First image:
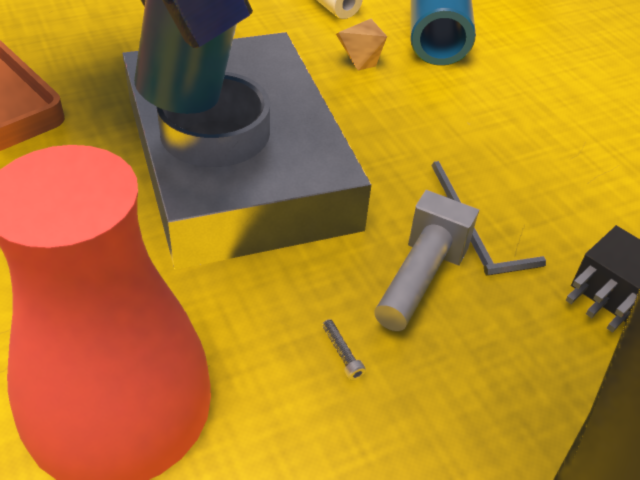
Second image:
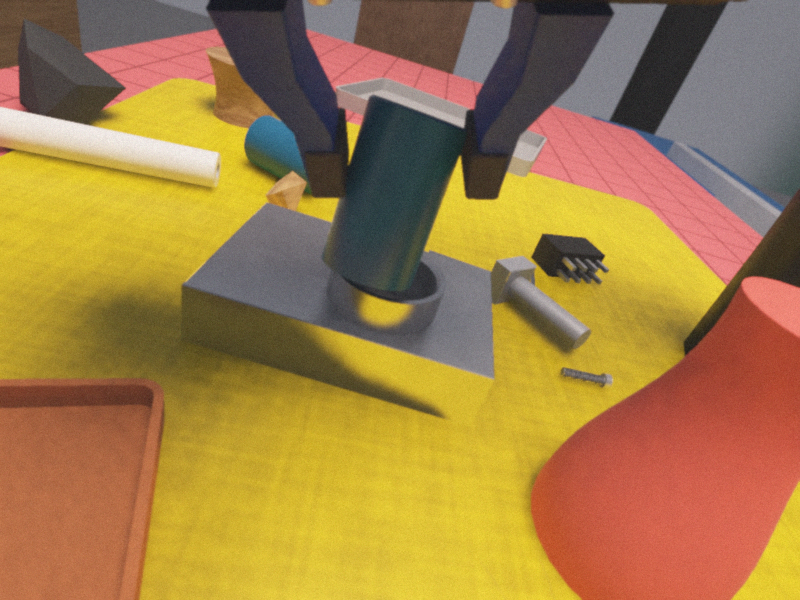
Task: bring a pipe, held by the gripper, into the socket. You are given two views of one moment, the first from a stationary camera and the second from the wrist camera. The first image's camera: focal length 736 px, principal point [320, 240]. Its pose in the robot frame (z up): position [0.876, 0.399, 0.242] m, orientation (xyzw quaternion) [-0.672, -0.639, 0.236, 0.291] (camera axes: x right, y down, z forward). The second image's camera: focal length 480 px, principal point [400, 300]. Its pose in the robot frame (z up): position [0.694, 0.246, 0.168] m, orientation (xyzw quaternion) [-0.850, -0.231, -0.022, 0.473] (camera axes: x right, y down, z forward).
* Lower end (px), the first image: [177, 87]
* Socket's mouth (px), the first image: [213, 102]
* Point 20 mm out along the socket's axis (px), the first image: [210, 54]
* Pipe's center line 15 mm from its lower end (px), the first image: [184, 51]
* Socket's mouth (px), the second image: [390, 268]
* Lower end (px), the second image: [367, 269]
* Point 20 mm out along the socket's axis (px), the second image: [406, 217]
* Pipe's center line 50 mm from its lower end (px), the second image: [420, 112]
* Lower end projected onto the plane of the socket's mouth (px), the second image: [364, 278]
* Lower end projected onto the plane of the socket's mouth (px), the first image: [178, 96]
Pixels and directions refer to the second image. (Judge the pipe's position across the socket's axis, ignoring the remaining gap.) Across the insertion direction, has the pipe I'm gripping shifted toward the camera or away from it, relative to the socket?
It has shifted toward the camera.
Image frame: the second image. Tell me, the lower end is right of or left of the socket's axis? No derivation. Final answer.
Left
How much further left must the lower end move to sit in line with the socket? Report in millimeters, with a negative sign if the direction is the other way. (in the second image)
-7.6
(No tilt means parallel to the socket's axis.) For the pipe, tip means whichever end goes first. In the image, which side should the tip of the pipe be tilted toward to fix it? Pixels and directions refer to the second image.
Right
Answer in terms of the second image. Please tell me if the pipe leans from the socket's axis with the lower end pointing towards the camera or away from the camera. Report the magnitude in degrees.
Towards, 13°
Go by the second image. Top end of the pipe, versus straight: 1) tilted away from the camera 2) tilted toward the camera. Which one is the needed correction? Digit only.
2
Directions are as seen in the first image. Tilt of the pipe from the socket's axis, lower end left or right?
Left
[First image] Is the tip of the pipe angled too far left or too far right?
Too far left
